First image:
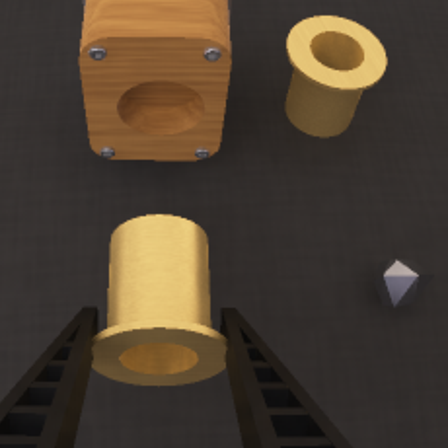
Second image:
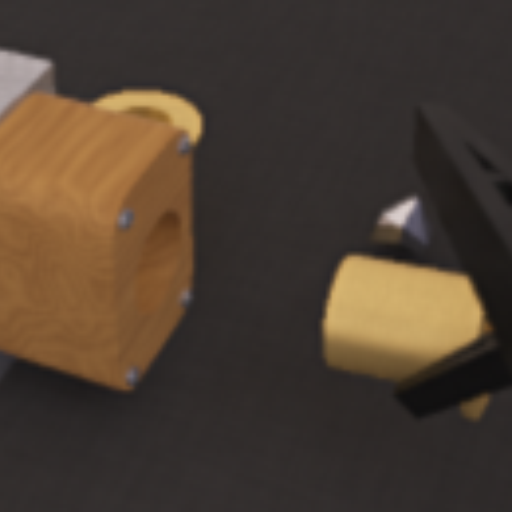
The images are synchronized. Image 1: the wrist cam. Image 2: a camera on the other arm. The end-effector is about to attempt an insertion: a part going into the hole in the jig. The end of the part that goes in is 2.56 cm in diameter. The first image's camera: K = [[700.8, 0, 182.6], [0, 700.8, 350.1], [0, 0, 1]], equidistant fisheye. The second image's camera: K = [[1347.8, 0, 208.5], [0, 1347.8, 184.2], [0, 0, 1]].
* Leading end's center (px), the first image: [159, 242]
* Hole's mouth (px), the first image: [161, 109]
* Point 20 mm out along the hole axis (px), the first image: [160, 164]
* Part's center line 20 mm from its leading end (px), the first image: [159, 310]
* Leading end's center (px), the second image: [343, 311]
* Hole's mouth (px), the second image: [159, 262]
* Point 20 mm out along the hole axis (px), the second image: [236, 285]
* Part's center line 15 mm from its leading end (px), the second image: [407, 324]
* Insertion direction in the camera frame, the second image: [-0.92, -0.24, 0.32]
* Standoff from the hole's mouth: 46.0 mm
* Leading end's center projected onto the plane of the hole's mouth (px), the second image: [159, 258]
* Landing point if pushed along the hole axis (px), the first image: [161, 106]

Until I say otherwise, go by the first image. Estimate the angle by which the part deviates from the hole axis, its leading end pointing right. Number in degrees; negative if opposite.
0

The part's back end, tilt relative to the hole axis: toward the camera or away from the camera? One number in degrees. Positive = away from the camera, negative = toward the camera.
-6

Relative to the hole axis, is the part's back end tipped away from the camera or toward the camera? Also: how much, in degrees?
Toward, 6°

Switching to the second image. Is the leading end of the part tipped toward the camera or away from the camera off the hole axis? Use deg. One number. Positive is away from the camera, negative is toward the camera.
4
